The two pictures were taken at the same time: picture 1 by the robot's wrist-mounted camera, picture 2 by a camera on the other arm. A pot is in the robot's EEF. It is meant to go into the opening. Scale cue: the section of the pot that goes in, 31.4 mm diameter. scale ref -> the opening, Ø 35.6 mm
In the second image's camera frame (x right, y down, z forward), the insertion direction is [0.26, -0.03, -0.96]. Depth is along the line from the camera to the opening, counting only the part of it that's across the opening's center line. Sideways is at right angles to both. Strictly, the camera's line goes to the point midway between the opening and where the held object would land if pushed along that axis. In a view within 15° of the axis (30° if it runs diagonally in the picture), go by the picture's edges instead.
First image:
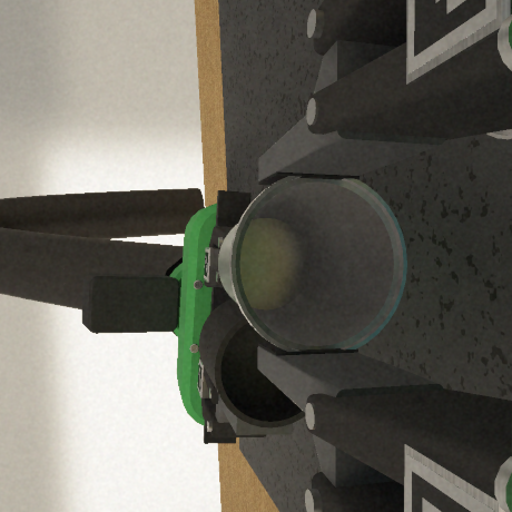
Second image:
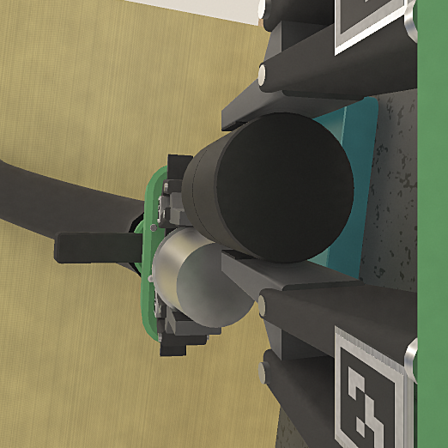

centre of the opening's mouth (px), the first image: x=274, y=368
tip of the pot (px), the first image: x=266, y=263
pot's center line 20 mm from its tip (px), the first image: x=285, y=264
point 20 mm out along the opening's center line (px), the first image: x=290, y=382
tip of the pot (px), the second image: x=218, y=284
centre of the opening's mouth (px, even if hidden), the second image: x=234, y=192
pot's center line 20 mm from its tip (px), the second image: x=208, y=277
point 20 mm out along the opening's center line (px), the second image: x=220, y=193
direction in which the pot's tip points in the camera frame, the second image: [0.22, -0.06, -0.97]
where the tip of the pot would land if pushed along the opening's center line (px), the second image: x=220, y=286
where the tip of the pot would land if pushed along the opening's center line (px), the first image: x=263, y=263
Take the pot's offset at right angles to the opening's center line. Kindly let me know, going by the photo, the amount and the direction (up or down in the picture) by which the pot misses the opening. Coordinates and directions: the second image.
Down, 34.5 mm
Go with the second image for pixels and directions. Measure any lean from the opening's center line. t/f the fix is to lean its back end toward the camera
true
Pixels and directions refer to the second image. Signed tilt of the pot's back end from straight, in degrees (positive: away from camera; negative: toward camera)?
+3°
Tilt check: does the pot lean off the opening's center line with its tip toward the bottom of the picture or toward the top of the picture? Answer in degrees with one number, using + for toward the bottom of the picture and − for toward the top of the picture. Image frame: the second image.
-1
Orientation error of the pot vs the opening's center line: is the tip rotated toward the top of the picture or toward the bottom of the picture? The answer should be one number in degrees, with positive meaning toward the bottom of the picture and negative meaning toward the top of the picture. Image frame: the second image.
-1
